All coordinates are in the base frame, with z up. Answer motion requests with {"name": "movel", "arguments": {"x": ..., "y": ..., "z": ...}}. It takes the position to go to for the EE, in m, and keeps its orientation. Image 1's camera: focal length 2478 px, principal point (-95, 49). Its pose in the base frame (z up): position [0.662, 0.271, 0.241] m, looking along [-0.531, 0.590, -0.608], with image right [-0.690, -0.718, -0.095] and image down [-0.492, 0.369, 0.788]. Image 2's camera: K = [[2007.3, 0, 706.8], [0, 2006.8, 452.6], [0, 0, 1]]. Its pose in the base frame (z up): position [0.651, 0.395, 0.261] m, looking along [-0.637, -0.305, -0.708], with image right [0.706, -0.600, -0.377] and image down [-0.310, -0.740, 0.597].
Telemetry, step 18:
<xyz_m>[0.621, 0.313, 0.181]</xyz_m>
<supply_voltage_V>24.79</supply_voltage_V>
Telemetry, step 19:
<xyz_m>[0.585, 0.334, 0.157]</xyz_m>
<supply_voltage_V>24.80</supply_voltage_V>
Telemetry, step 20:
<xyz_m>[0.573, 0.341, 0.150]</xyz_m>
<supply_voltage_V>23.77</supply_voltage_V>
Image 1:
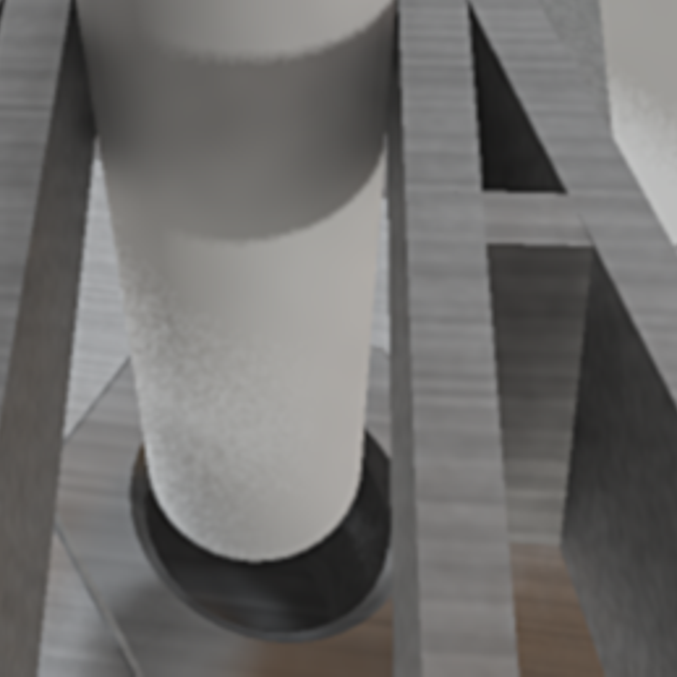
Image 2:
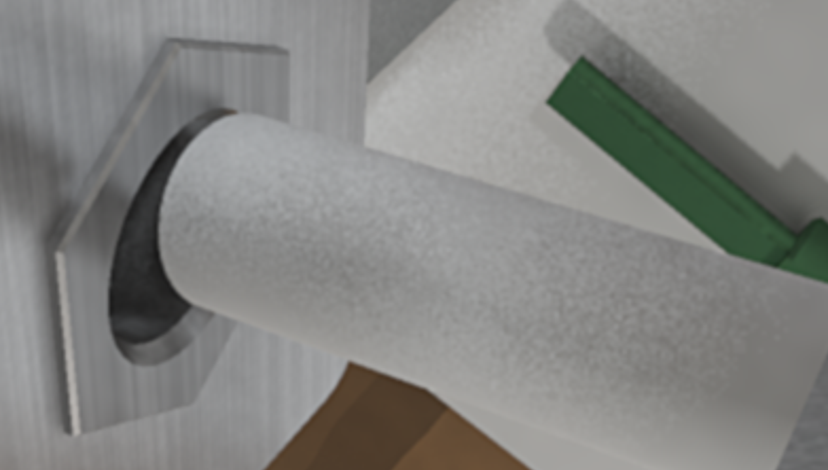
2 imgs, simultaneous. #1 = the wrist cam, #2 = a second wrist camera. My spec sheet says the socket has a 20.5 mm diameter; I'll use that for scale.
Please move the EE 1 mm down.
{"name": "movel", "arguments": {"x": 0.573, "y": 0.341, "z": 0.149}}
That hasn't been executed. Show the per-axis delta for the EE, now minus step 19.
[-0.012, 0.007, -0.007]
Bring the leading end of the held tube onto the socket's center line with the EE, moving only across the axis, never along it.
{"name": "movel", "arguments": {"x": 0.571, "y": 0.340, "z": 0.153}}
